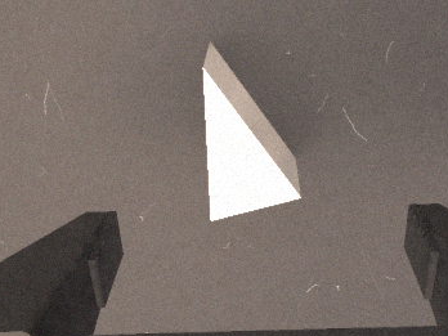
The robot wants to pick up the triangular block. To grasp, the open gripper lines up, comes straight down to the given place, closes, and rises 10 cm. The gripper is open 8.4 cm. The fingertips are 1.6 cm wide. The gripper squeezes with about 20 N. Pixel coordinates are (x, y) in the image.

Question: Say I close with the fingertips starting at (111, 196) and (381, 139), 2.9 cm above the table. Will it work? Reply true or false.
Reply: false
